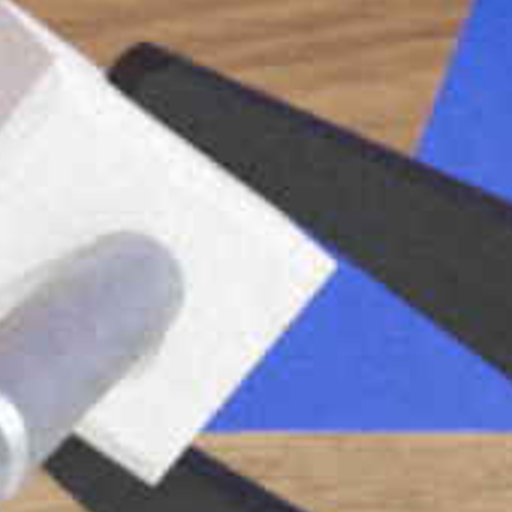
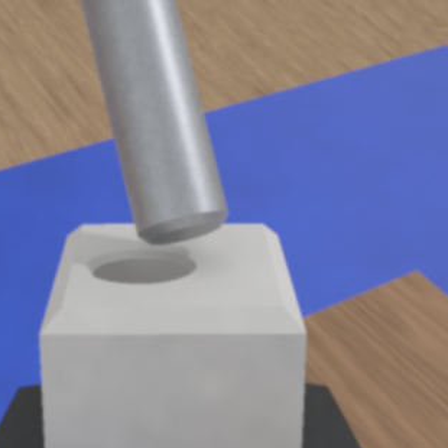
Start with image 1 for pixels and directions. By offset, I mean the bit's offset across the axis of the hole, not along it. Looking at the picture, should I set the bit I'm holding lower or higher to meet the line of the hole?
lower
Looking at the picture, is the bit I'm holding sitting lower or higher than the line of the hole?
higher
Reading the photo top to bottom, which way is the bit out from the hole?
Toward the top
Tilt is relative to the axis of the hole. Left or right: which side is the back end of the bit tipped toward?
Left
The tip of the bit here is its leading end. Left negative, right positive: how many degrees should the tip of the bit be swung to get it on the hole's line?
-29°
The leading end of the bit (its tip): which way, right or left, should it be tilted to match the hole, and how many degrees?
Left, 29°
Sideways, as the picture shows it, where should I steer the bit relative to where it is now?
Further left
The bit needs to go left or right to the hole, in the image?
Left
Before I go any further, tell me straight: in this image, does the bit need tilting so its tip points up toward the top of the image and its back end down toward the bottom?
Yes
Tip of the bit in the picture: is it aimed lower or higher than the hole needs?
lower
